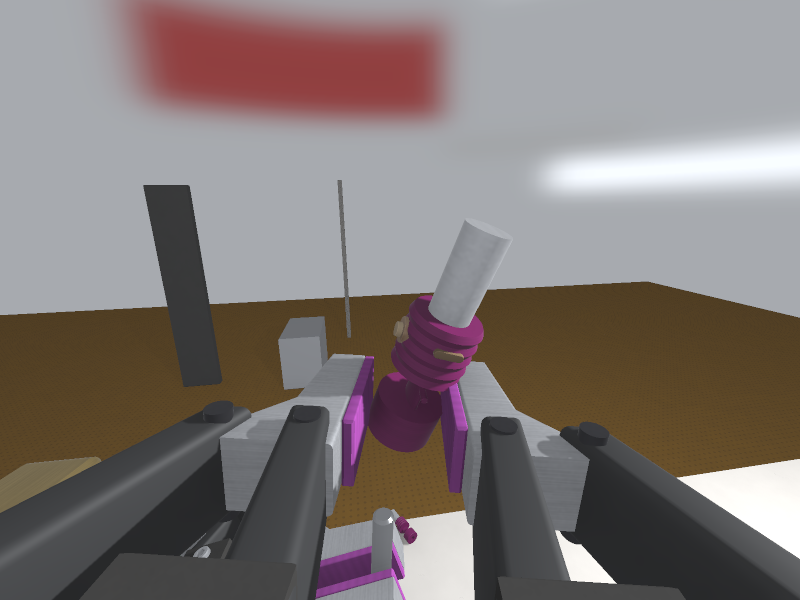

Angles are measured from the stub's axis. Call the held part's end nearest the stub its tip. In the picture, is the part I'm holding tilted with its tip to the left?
Yes

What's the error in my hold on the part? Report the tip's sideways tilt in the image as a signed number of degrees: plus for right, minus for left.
-16.4°

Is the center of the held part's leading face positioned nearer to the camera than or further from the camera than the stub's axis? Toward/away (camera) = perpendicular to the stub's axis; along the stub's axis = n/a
Nearer

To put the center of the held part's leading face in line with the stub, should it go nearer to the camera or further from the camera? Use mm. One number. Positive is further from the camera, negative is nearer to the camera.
1.4

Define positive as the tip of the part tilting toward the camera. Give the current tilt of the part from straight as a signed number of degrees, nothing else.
-12.8

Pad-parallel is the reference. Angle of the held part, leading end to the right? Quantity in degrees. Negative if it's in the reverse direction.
-16.9

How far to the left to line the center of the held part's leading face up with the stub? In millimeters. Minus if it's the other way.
3.0

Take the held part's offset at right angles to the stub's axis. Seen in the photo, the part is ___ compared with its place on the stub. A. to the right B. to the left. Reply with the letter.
A

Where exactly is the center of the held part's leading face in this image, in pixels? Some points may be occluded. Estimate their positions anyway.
(398, 424)

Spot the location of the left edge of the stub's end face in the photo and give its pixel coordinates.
(375, 513)

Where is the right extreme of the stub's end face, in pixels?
(391, 514)

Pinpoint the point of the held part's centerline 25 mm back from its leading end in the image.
(432, 350)

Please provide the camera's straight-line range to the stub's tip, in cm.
11.7 cm

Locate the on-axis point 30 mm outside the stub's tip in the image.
(387, 422)

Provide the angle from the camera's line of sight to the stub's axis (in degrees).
44.3

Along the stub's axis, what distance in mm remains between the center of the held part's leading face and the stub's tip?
30.5 mm

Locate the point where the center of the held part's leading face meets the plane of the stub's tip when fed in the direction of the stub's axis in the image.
(393, 518)

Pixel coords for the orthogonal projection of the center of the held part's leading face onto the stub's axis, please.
(387, 420)
